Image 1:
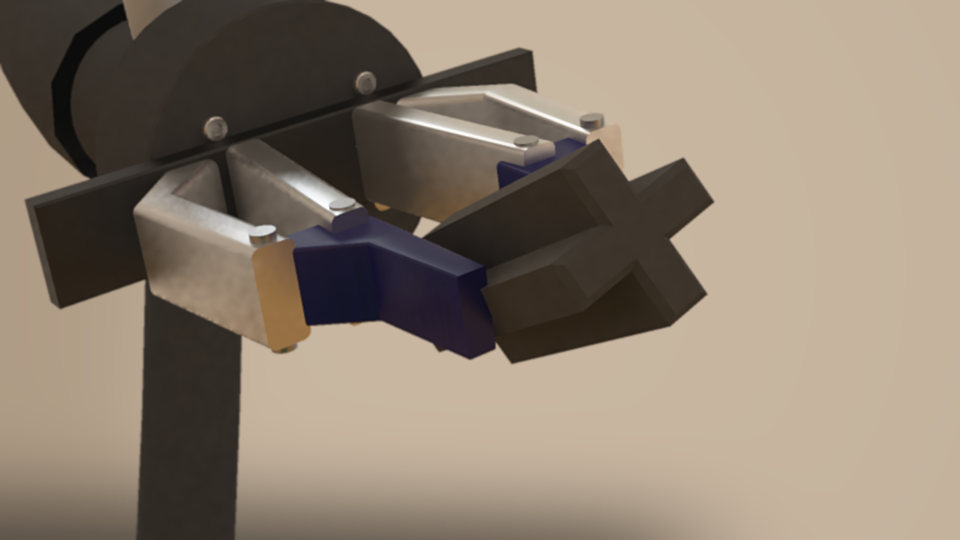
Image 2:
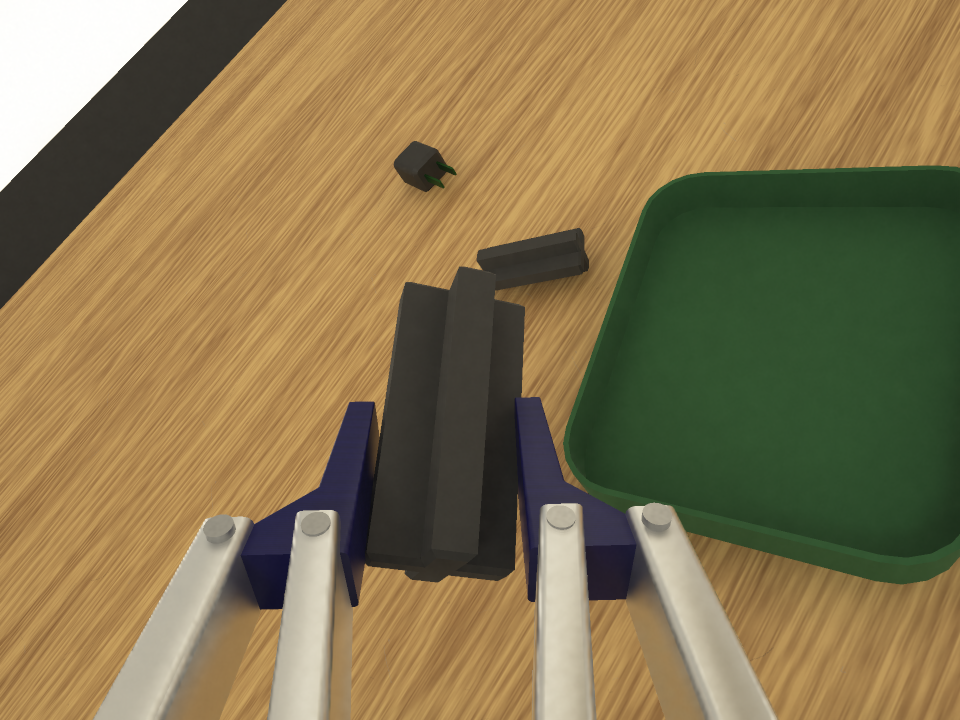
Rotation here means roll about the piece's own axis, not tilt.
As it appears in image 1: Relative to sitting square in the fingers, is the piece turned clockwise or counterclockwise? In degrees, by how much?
16° counterclockwise
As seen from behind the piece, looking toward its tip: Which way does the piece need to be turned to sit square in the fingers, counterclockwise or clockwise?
counterclockwise
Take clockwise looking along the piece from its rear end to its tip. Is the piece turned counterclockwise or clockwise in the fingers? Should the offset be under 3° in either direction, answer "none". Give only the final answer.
clockwise
